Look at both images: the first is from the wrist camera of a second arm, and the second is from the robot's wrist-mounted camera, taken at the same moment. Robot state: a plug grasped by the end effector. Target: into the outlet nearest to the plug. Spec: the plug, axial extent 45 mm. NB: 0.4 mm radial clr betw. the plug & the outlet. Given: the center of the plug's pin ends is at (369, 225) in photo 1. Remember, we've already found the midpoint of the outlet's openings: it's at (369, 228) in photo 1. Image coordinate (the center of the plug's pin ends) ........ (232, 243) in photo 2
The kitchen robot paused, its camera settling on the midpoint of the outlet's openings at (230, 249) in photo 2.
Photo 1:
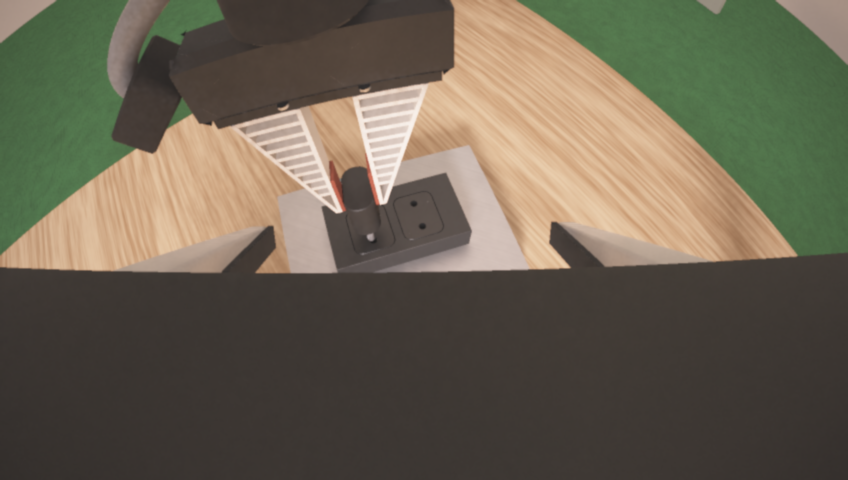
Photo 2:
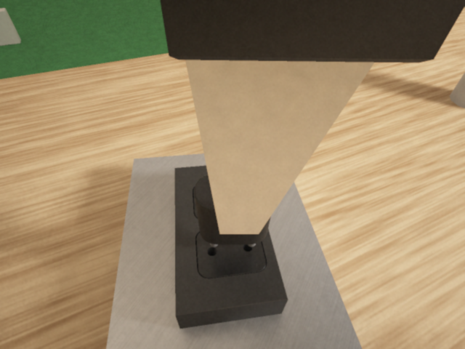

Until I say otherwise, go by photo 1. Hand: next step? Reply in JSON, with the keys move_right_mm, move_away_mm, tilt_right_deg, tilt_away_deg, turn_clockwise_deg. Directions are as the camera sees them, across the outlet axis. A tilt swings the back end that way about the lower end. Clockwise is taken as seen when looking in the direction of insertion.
{"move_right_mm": -0.2, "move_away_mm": 1.3, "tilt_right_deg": 3, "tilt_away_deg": -1, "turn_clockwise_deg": -8}
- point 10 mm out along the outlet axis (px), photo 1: (368, 221)
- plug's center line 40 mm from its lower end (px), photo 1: (358, 192)
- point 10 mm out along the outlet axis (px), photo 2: (230, 239)
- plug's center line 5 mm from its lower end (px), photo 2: (233, 238)
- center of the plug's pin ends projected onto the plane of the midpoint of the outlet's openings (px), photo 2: (232, 248)
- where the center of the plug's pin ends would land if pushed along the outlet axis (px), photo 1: (370, 229)
